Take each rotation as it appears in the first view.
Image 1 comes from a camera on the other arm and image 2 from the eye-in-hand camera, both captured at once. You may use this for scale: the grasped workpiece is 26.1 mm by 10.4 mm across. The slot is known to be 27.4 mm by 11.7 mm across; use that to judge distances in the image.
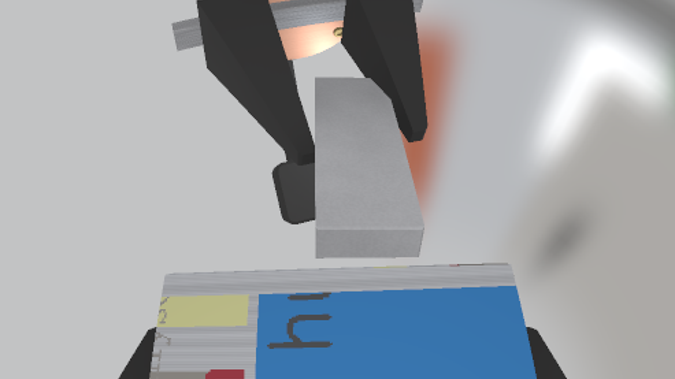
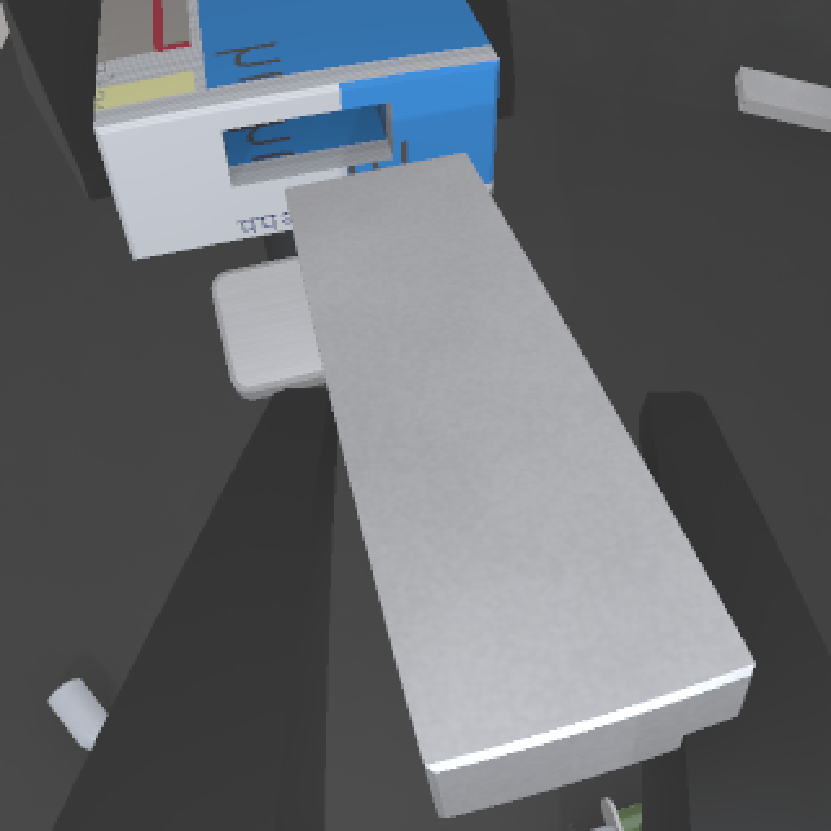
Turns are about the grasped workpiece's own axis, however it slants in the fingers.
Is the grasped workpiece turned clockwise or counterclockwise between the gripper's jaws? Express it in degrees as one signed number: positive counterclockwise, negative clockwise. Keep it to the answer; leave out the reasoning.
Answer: -3.8
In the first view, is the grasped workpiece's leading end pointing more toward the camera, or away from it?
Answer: toward
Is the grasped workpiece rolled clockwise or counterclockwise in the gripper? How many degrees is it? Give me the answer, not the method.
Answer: clockwise, 3.8°
